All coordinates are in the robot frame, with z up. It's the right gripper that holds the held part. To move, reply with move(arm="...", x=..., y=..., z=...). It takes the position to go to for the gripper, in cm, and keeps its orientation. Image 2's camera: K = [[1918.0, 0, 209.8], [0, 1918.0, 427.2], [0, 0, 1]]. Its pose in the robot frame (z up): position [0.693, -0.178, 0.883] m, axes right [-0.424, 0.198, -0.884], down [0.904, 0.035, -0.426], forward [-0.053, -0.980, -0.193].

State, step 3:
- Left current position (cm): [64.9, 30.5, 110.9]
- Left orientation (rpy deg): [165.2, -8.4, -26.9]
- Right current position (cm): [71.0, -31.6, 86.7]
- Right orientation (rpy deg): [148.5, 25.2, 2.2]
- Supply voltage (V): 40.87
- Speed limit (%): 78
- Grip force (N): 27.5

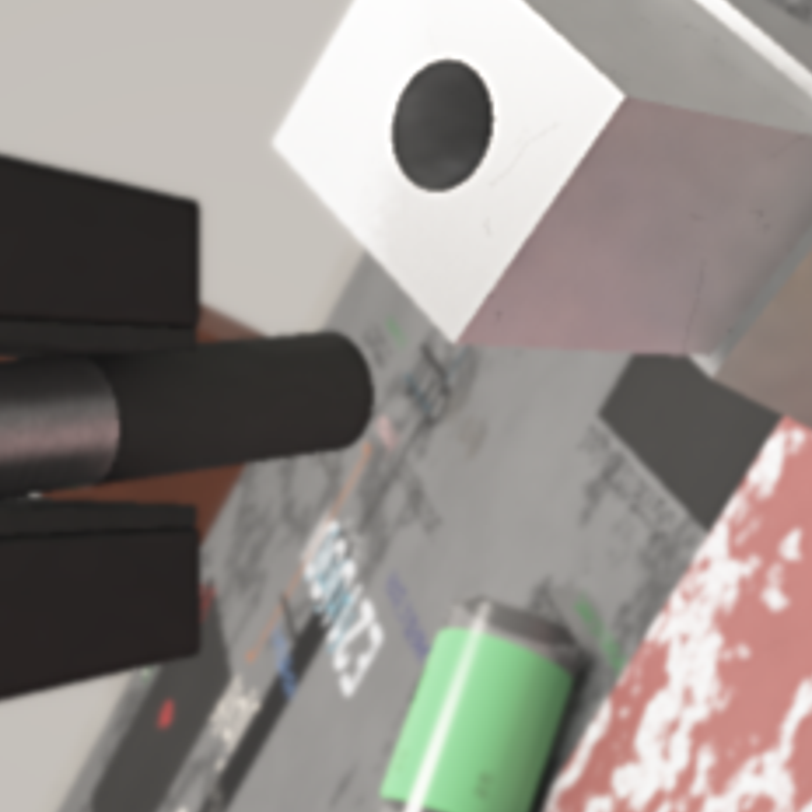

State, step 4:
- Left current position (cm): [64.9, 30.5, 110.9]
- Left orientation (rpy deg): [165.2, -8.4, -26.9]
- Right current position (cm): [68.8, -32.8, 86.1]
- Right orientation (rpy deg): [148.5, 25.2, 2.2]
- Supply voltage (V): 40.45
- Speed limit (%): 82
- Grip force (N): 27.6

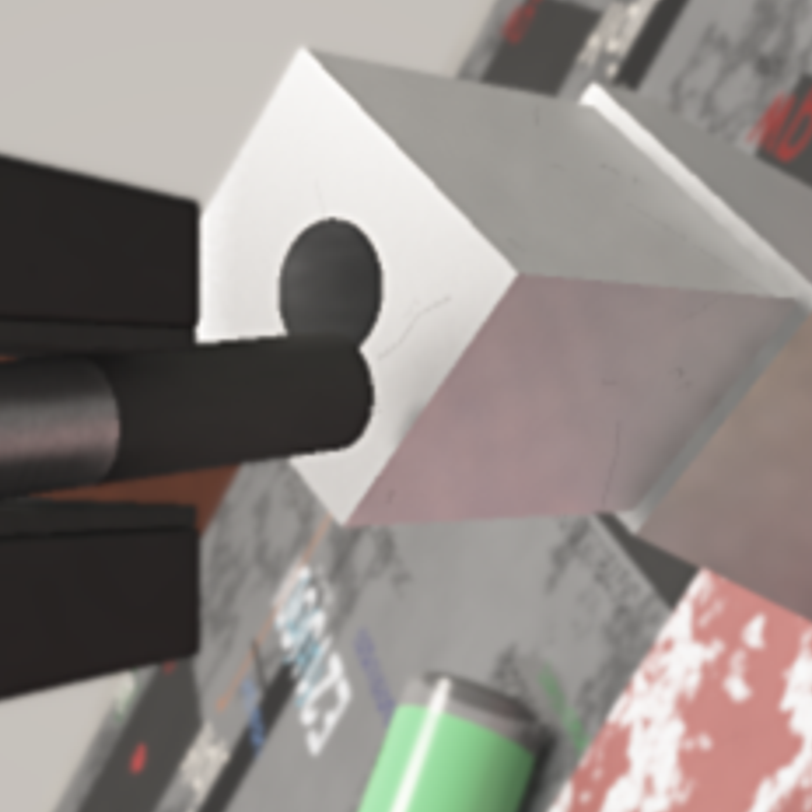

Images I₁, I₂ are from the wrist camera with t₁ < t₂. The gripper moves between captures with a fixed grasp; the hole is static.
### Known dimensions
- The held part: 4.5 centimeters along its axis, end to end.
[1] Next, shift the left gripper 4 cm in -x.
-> move(arm="left", x=60.9, y=30.5, z=110.9)
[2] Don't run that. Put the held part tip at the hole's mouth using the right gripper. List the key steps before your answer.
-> Now at [68.8, -32.8, 86.1]
Move by [-0.9, -1.0, 0.2]
x: 68.8 - 0.9 = 67.9
y: -32.8 - 1.0 = -33.8
z: 86.1 + 0.2 = 86.3
Answer: move(arm="right", x=67.9, y=-33.8, z=86.3)
